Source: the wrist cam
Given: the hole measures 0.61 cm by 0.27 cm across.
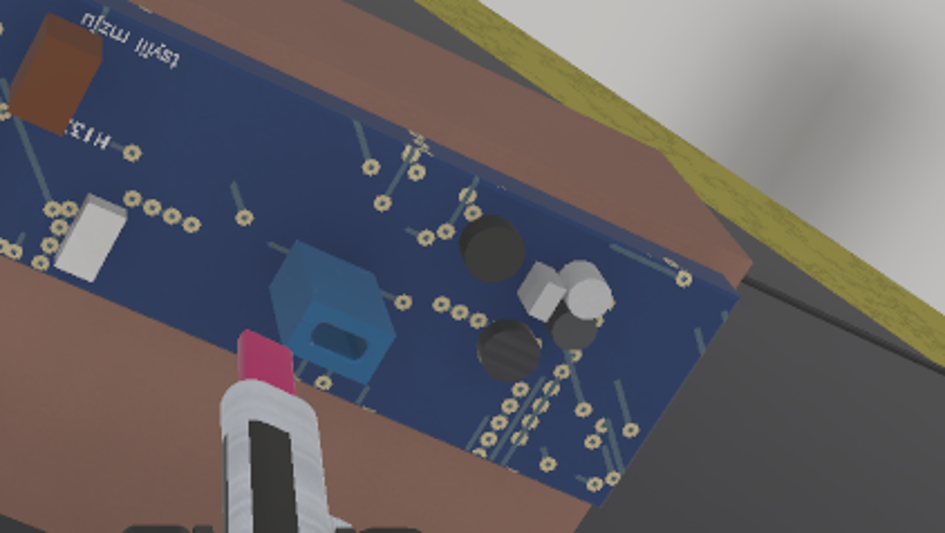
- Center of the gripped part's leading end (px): [264, 346]
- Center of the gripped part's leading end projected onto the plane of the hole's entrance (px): [252, 287]
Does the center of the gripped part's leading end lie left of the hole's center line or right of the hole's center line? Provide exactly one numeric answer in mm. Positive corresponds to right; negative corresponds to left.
-7.5
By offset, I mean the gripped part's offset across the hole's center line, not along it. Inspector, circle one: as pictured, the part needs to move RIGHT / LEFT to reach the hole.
Right
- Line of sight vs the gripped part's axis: 29°
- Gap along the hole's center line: 11.6 mm
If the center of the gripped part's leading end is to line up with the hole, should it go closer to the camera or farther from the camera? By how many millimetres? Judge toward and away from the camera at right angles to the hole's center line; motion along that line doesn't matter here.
Farther, 8.9 mm
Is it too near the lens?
Yes
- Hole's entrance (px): [339, 343]
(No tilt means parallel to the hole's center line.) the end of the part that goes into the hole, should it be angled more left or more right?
left
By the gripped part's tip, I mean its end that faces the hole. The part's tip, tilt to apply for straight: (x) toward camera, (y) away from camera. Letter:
x
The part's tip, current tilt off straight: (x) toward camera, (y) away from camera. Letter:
y
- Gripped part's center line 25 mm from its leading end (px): [274, 497]
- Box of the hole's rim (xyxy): [311, 324, 368, 361]
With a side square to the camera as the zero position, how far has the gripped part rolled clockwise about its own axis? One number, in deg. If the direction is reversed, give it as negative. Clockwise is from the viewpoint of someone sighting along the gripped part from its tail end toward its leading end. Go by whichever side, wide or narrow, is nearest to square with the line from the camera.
31
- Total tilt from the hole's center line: 5°
